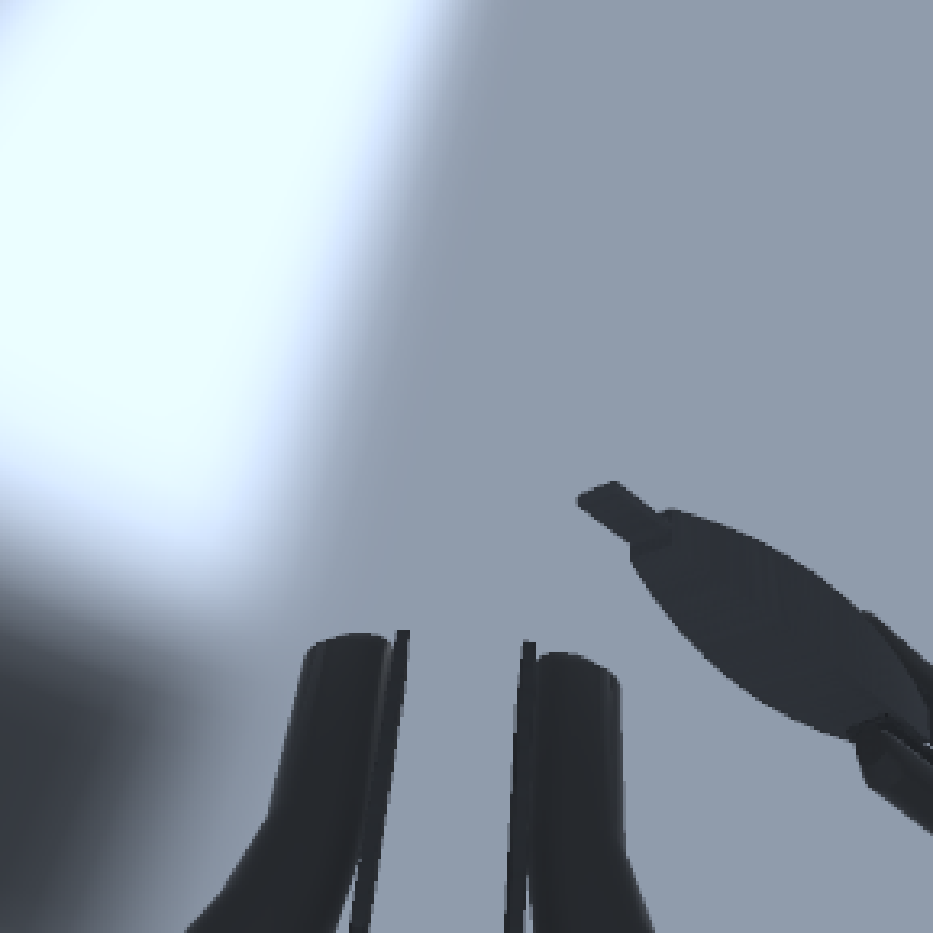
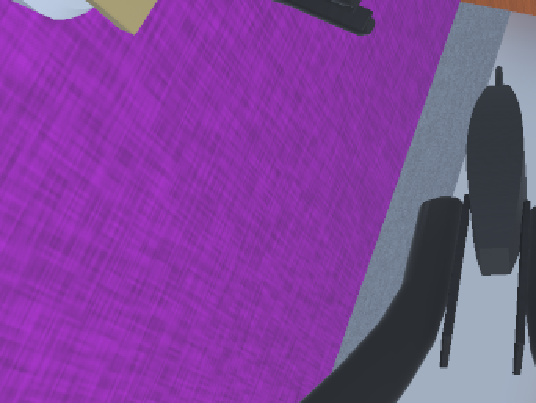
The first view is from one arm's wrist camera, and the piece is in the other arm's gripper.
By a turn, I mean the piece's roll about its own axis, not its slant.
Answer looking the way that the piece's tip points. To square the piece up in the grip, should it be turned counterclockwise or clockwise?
clockwise
